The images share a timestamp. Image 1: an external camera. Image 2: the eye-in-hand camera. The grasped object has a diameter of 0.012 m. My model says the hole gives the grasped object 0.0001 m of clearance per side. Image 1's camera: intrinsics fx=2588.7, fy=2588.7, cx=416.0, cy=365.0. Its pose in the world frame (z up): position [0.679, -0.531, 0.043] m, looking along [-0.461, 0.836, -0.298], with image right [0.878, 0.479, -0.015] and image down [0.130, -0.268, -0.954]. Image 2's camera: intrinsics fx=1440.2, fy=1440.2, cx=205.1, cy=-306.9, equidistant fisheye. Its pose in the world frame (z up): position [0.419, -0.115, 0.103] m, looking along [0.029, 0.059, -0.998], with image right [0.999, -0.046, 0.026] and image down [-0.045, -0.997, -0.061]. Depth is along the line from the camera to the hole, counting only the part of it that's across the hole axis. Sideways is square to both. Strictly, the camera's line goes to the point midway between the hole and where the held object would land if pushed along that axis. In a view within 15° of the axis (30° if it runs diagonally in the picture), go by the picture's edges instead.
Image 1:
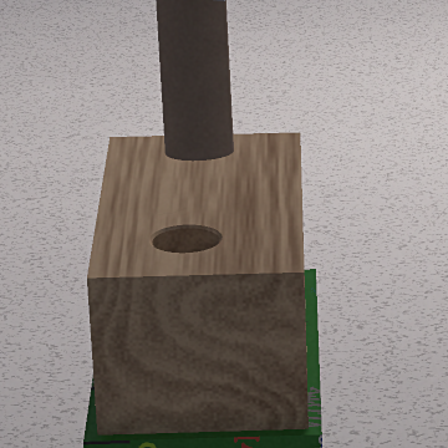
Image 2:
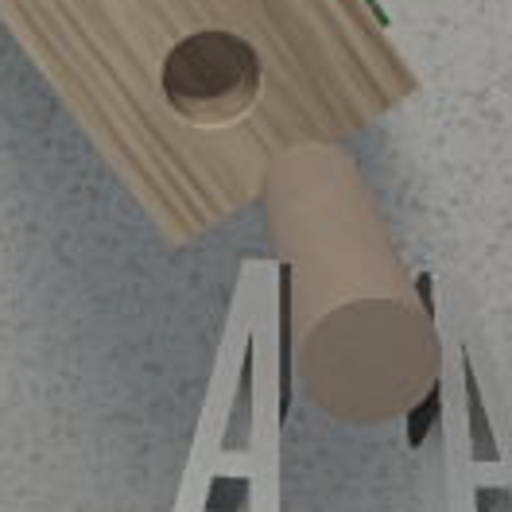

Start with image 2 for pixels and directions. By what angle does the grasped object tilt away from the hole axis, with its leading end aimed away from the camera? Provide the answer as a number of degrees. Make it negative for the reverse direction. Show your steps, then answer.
Leading end at [311, 191]
30 mm back along its center line: [346, 291]
If it were straight, that would be at [367, 312]
The difference has a component of 26.6 px toward the camera
At about 9.01 px/mm, that's 26.6 / 9.01 = 3.0 mm
Its rear end leans asin(3.0 / 30) = 6° that way, so its leading end points away from the camera
Answer: +6

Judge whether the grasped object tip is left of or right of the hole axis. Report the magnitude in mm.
Right, 5.9 mm

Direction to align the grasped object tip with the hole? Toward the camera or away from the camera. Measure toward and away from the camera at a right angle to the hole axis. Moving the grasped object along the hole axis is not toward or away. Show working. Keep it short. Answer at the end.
Image 2: leading end at [311, 191], hole at [212, 80]
Image 1: leading end at [199, 151], hole at [185, 238]
Let g be the gap along the axis, d the offset away from image 2's camera, and s the offset to the right in image 2
s ≈ 5.9 mm
In image 2 it looks 15.8 mm out along the axis: 0.34 g + 0.94 d - 0.05 s = 15.8
In image 1 it looks 15.0 mm out along the axis: 0.92 g - 0.37 d - 0.1 s = 15.0
Solving: g = 20.8 mm, d = 9.6 mm
Answer: Toward
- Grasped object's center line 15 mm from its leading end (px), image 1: [194, 67]
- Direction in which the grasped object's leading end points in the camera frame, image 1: [0.03, 0.94, 0.34]
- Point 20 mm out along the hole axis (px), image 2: [232, 136]
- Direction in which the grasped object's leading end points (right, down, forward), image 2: [-0.04, 0.02, 1.00]
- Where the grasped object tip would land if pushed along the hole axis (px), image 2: [282, 128]
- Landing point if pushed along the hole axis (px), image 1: [204, 261]

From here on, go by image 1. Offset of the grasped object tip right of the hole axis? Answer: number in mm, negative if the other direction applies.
+3.2
